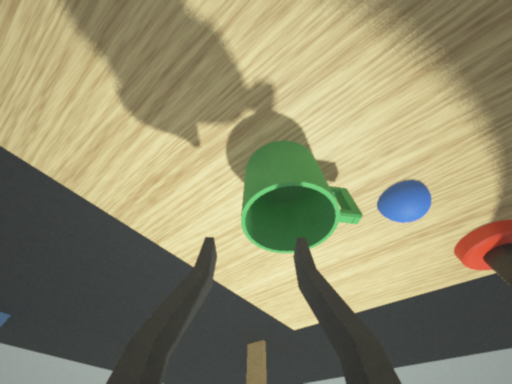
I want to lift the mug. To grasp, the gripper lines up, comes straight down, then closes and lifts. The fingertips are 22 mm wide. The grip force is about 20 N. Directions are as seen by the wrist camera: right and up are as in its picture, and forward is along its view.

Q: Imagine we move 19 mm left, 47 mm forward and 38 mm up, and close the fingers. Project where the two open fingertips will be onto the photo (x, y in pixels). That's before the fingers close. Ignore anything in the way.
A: (205, 193) and (264, 193)

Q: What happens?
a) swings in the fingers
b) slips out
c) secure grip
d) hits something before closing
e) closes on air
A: c

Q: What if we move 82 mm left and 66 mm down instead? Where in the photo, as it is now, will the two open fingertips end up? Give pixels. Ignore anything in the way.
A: (98, 342) and (177, 342)

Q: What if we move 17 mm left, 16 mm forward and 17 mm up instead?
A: (198, 219) and (269, 220)
